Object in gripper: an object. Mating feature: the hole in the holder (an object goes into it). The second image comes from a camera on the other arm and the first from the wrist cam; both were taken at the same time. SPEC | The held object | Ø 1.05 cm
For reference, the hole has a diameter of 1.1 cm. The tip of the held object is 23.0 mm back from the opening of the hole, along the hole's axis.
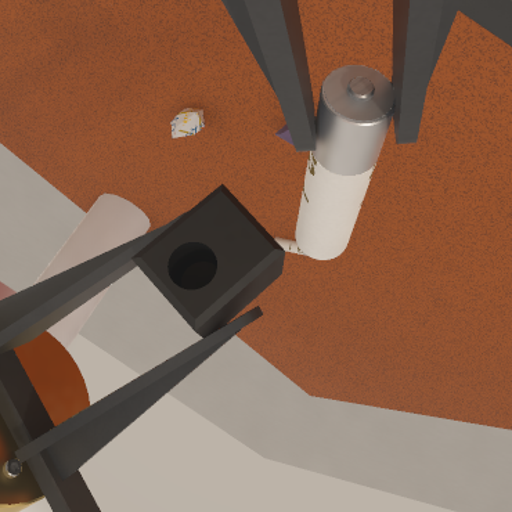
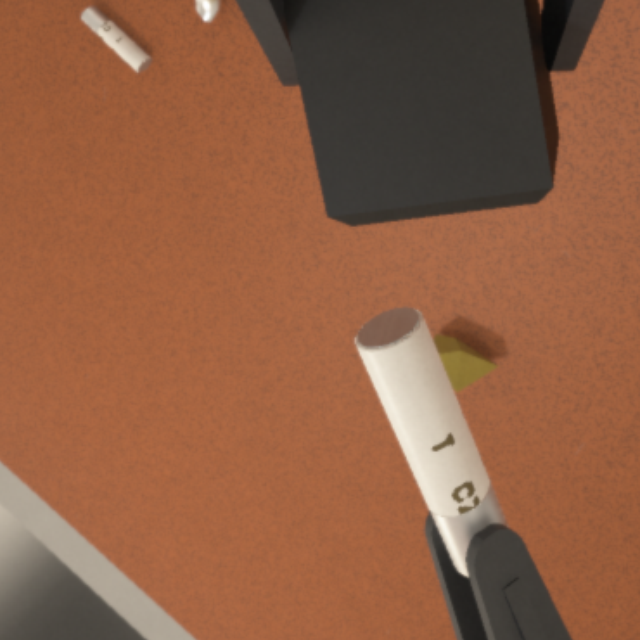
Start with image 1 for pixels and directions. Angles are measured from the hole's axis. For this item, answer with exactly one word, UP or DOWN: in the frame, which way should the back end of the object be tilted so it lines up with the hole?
DOWN
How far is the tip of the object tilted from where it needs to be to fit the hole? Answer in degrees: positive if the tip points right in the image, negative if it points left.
-2°
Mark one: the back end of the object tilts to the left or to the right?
right
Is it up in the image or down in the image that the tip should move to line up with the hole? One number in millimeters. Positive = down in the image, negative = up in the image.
1.9
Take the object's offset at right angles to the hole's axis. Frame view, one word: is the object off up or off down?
up
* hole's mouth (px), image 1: (192, 265)
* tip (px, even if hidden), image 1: (321, 236)
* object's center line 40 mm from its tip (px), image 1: (355, 110)
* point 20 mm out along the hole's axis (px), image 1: (181, 246)
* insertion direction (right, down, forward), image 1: [-0.10, 0.30, 0.95]
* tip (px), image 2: (388, 326)
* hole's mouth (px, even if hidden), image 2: (455, 196)
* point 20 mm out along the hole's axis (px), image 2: (486, 367)
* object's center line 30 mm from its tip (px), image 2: (455, 484)
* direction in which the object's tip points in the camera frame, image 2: [-0.34, -0.89, -0.29]
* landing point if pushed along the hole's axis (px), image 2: (357, 173)
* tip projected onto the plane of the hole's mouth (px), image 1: (313, 259)
